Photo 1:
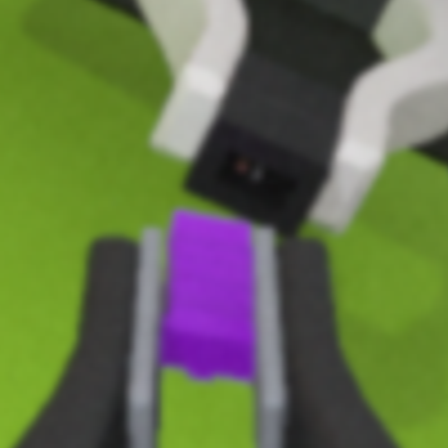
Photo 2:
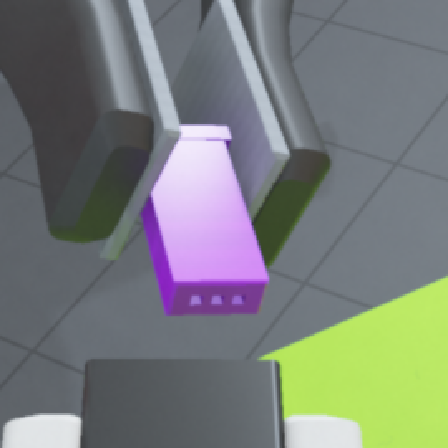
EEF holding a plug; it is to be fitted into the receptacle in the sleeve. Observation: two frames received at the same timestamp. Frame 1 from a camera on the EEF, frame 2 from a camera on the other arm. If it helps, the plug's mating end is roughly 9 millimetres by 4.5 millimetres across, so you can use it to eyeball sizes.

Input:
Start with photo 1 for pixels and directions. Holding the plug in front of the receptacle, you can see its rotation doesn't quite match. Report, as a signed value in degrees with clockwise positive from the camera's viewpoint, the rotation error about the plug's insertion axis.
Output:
-10 degrees
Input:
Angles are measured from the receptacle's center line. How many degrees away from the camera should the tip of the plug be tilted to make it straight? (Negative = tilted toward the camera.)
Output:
2°
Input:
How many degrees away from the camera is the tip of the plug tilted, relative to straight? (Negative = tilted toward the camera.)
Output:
-2°
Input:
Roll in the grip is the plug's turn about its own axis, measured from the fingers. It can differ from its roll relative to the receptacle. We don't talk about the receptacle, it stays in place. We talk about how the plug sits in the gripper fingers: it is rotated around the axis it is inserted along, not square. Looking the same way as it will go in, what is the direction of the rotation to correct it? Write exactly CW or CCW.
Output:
CCW
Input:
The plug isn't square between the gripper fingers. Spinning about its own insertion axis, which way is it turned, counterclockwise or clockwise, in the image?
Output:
clockwise
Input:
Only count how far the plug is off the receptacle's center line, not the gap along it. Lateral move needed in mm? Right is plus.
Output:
3.4 mm
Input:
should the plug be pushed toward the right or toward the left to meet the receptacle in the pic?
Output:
toward the right
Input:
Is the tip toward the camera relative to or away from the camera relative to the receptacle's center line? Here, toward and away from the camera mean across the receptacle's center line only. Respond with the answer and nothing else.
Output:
away
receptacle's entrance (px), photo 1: (255, 180)
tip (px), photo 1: (208, 231)
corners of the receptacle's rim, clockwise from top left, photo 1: (228, 148), (298, 180), (281, 211), (213, 179)
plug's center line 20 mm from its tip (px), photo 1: (207, 339)
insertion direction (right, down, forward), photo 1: [0.19, -0.44, 0.88]
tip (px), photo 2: (217, 300)
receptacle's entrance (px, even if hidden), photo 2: (182, 404)
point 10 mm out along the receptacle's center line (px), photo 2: (183, 316)
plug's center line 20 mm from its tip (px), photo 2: (177, 159)
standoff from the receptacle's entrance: 13.5 mm
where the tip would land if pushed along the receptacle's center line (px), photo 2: (220, 415)
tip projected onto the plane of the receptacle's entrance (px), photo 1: (227, 178)
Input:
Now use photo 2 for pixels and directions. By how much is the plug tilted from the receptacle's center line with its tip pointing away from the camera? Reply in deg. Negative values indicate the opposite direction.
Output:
0
